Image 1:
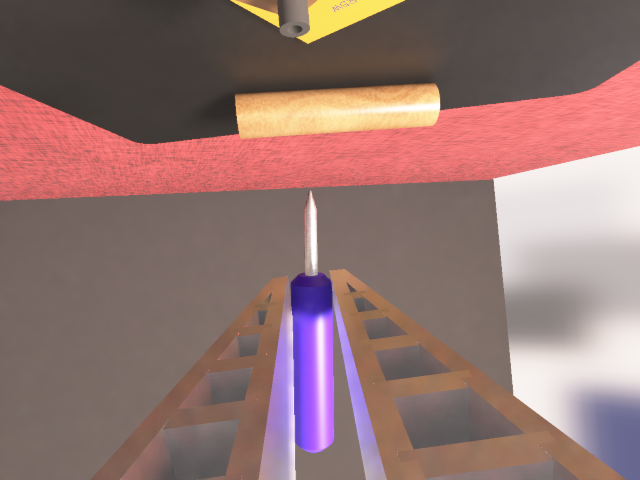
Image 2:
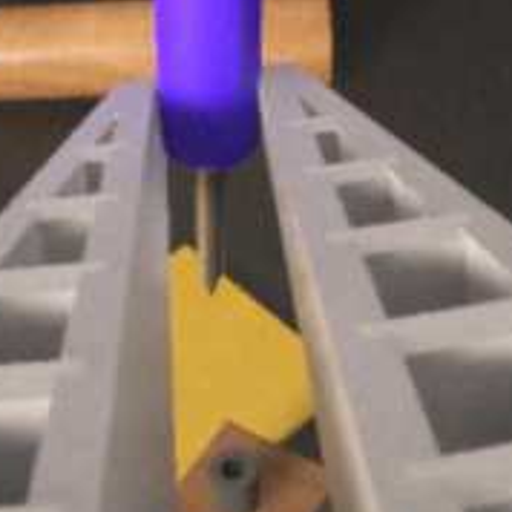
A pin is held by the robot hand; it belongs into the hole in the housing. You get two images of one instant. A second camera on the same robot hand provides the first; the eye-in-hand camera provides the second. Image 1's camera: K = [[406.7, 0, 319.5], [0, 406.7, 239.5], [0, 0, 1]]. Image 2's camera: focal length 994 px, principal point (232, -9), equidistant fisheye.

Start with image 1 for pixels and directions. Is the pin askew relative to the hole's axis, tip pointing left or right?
right
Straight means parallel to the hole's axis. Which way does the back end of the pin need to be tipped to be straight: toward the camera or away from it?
The back end needs to be tipped toward the camera.
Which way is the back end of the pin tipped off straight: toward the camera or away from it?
The back end is tipped away from the camera.
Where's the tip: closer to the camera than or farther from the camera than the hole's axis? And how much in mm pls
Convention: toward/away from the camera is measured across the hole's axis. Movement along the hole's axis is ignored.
2.8 mm farther
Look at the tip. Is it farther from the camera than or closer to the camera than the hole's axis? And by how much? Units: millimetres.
2.8 mm farther
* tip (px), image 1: (310, 190)
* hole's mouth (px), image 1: (294, 29)
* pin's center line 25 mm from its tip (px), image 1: (311, 289)
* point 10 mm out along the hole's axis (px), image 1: (298, 71)
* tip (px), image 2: (210, 296)
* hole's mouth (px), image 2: (232, 468)
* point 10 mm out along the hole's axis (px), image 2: (228, 435)
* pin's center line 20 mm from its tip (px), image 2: (209, 163)
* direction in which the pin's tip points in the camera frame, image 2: [-0.01, 0.90, 0.45]
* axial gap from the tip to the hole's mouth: 38.3 mm
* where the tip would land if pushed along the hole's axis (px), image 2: (230, 452)
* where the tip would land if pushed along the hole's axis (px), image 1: (295, 35)
